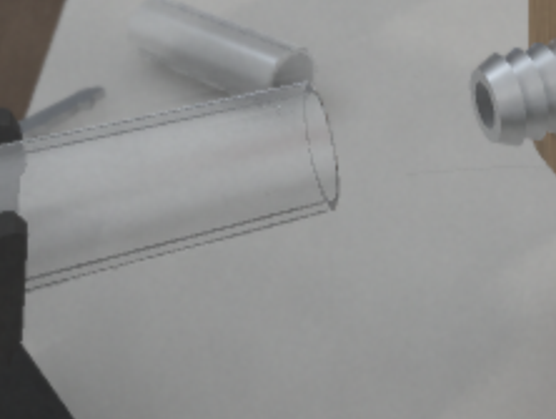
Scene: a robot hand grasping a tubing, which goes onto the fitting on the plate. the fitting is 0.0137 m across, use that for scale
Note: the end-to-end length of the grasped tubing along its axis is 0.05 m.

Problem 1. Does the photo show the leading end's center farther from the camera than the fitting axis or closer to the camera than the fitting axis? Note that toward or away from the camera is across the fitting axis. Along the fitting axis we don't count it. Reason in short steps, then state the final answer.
Leading end at (320,145), fitting at (484,105)
Gap along the axis ≈ 24.4 mm
Pushed straight on, it lands at (494,97)
Its miss has a component of 11.8 px closer to the camera
Scale that way ≈ 2.37 px/mm
Offset = 11.8 / 2.37 = 5.0 mm
Final answer: Closer
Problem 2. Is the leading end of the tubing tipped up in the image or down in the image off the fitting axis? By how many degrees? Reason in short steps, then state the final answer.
Leading end at (320,145)
30 mm back along its center line: (62,207)
If it were straight, that would be at (64,216)
The difference has a component of 9.8 px up in the image
At about 8.8 px/mm, that's 9.8 / 8.8 = 1.1 mm
Its back end leans asin(1.1 / 30) = 2° that way, so its leading end points down in the image
Final answer: 2° down
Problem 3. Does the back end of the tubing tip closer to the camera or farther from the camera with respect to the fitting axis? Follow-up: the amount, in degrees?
2° closer
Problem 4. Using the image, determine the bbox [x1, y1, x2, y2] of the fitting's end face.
[469, 69, 500, 142]
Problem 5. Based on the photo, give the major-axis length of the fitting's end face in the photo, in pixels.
76
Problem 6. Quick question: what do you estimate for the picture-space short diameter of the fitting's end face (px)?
25
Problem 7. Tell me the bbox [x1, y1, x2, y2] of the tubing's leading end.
[303, 81, 339, 211]
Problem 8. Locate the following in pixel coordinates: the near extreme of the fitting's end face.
(497,102)
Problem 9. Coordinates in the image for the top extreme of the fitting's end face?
(475,69)
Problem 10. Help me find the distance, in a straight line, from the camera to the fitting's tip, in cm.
14.2 cm
